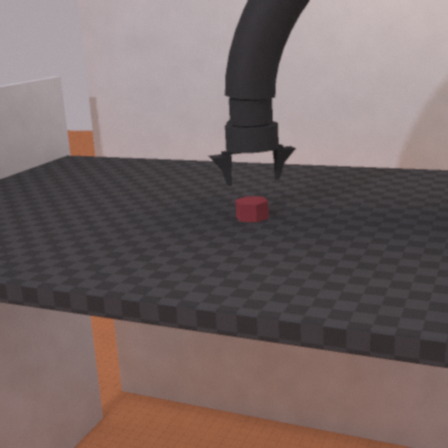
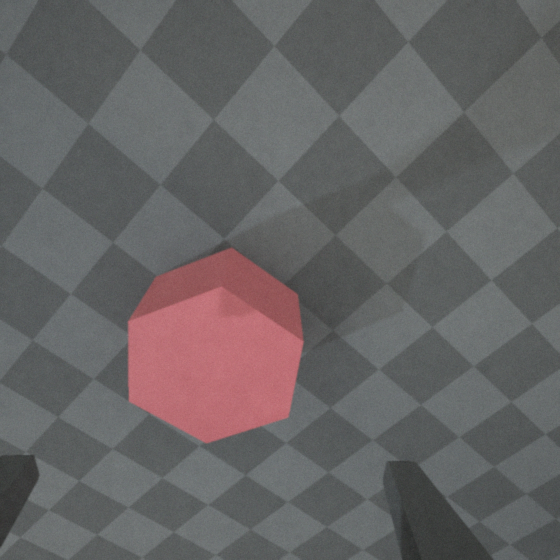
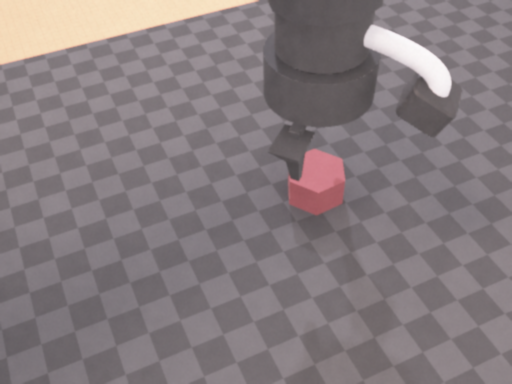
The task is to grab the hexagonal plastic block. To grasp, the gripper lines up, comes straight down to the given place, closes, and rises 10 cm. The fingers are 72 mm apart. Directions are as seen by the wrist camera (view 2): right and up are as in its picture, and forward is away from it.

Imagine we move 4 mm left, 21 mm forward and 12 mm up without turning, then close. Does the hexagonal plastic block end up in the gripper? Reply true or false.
false
